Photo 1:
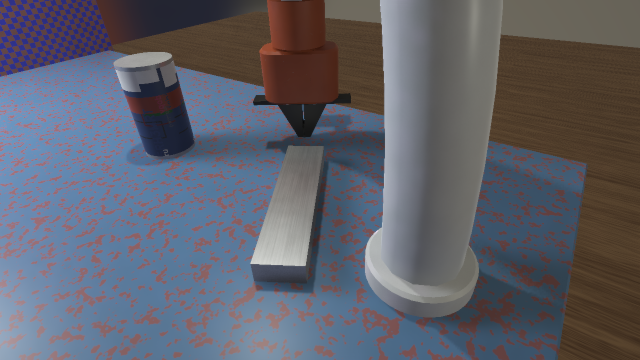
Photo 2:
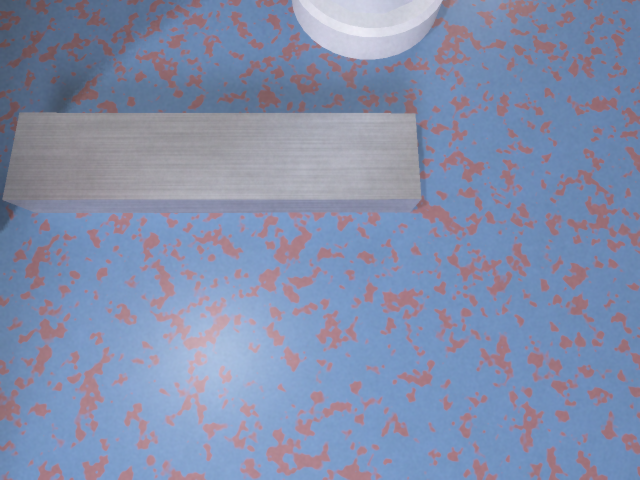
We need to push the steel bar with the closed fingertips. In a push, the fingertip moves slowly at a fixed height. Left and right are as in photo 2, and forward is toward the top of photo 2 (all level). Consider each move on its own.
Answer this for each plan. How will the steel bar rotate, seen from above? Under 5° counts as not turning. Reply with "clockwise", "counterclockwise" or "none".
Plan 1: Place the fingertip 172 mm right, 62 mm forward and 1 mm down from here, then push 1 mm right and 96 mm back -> clockwise
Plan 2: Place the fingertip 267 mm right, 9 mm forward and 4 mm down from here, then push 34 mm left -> none
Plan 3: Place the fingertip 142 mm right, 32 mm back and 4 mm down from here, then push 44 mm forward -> none
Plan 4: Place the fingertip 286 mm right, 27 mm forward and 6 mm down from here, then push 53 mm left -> none
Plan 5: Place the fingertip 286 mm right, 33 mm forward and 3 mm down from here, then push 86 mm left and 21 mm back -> none
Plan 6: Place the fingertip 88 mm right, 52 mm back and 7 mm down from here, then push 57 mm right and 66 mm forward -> clockwise
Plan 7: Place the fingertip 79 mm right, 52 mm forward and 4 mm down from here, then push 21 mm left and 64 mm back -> counterclockwise
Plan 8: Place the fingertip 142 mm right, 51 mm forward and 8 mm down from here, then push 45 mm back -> none
